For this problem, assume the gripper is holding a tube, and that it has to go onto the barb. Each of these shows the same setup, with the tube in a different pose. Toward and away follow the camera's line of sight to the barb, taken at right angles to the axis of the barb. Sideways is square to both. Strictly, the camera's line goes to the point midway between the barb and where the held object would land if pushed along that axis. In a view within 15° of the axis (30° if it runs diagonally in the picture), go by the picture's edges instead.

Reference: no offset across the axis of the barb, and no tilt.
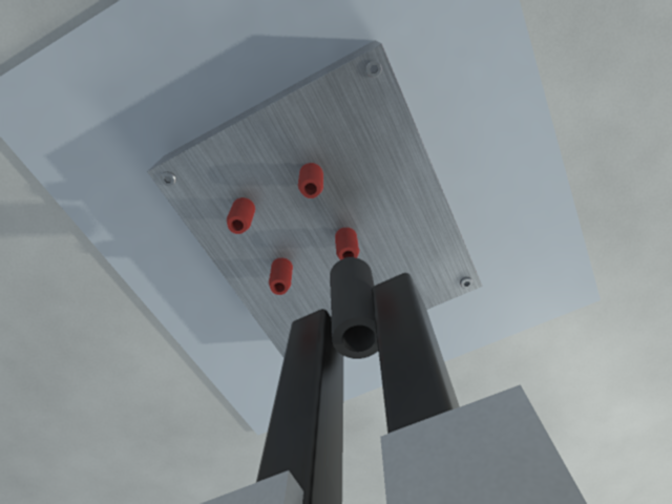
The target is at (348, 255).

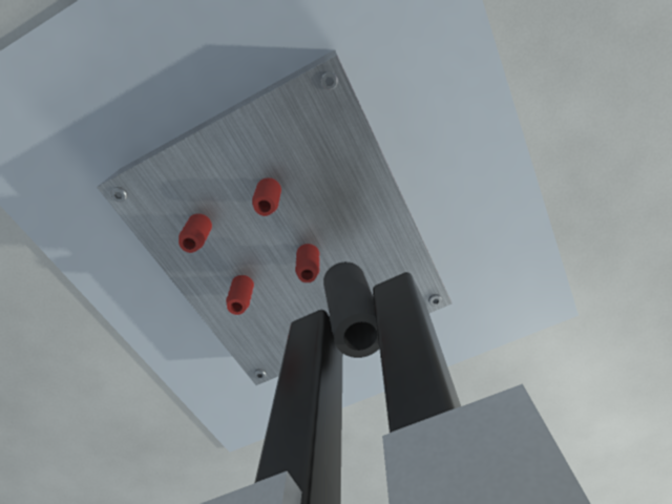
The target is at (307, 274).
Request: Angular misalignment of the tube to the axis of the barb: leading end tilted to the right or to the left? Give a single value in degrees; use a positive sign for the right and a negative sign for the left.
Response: -5

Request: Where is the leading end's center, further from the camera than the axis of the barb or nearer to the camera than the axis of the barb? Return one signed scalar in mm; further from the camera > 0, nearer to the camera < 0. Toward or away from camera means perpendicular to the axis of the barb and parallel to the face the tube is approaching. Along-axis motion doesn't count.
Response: -0.4

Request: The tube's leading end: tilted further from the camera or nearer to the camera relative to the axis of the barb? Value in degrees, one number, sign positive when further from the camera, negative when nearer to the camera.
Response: 4

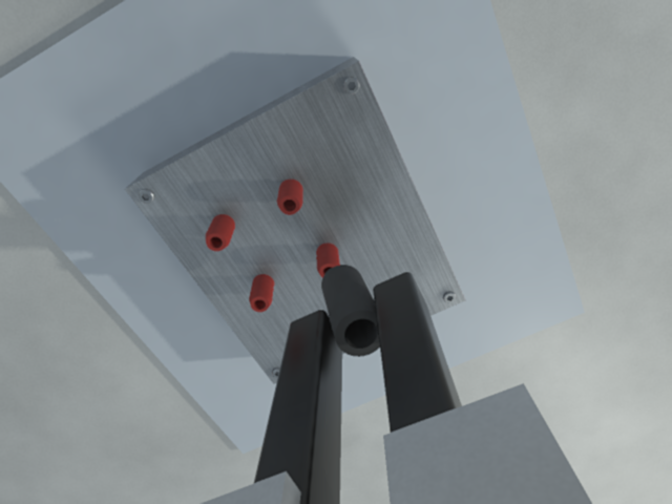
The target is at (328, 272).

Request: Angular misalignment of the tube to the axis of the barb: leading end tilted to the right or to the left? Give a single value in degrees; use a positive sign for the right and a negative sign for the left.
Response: -6

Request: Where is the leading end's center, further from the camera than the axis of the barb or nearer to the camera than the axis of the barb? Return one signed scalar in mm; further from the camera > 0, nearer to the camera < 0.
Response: -0.7

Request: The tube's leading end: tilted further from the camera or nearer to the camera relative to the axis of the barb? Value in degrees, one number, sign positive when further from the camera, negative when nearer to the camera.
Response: 6

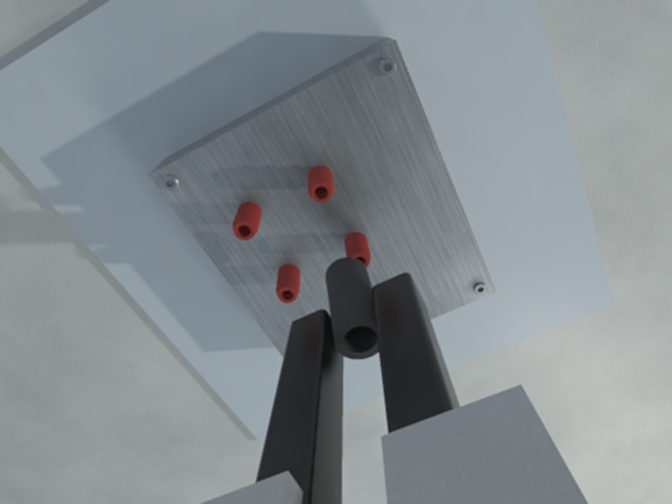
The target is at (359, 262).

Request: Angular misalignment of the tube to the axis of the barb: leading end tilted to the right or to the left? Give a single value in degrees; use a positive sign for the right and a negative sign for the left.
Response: -3

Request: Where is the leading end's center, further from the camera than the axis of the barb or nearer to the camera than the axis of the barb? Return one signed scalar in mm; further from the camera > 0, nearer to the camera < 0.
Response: 0.4

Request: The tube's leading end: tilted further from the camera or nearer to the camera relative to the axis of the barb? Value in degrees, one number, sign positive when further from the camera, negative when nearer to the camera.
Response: -1

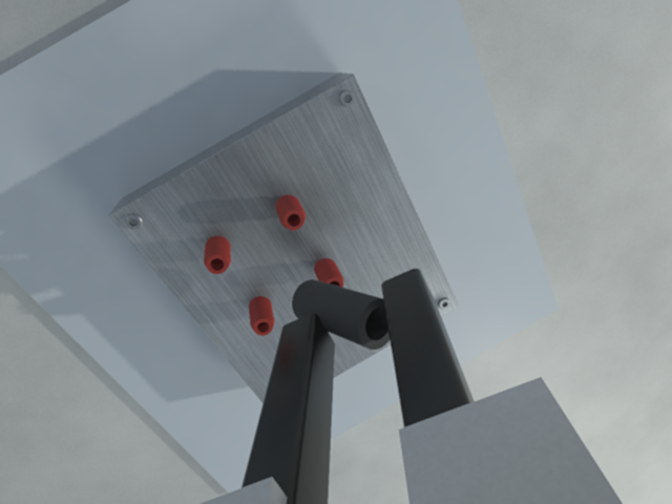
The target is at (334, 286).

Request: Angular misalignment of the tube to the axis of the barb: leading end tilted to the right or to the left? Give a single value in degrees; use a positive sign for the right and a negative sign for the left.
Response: -28

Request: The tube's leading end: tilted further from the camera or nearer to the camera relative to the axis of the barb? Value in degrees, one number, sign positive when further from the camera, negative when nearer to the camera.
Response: 3

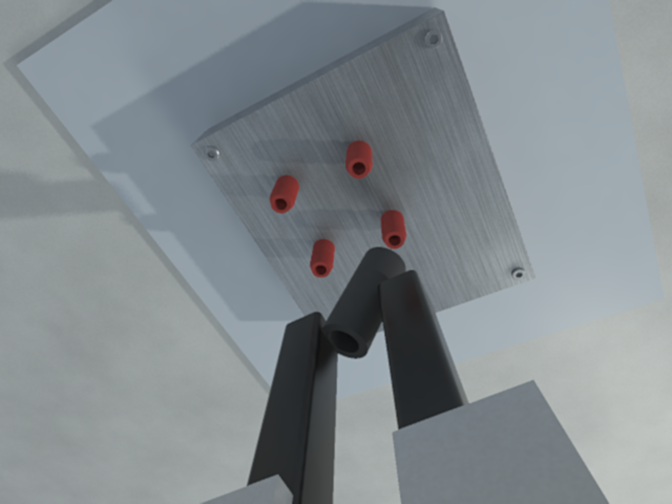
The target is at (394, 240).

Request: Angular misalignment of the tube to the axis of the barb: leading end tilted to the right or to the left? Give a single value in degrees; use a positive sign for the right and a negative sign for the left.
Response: 23

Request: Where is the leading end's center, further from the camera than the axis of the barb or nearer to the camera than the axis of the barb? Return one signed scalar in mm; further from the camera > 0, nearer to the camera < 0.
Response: 1.4

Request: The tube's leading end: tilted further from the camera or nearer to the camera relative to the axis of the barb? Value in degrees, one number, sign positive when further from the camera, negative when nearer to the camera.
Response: -10

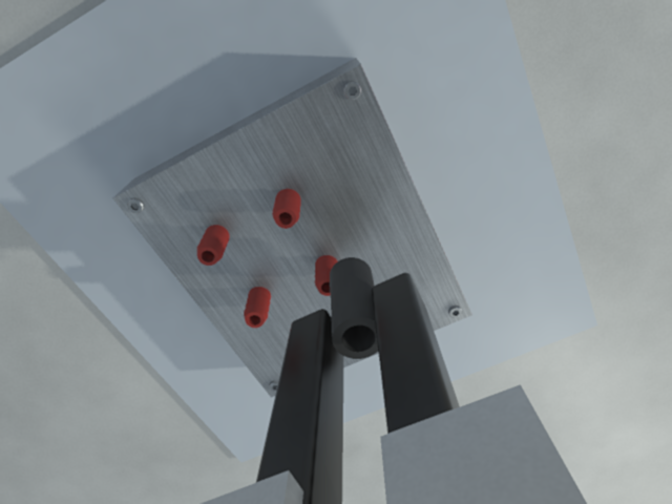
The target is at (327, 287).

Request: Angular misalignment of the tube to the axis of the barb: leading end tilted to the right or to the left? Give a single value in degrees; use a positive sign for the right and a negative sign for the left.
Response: 0

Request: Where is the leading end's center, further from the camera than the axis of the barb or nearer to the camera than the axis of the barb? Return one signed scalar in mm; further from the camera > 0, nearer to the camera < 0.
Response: -4.0

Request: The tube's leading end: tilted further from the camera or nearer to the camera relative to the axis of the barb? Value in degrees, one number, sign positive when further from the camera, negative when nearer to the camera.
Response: 0

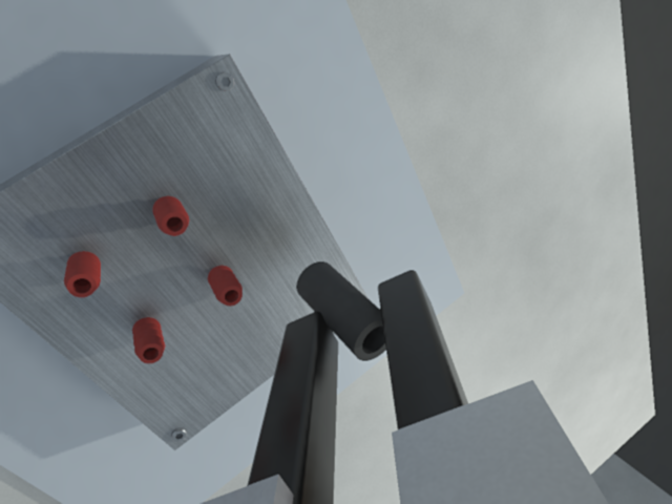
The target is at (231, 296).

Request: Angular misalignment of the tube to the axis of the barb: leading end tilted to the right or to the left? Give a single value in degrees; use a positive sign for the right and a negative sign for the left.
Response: -2

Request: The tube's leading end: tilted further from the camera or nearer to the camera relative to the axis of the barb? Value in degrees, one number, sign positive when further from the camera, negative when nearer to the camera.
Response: -11
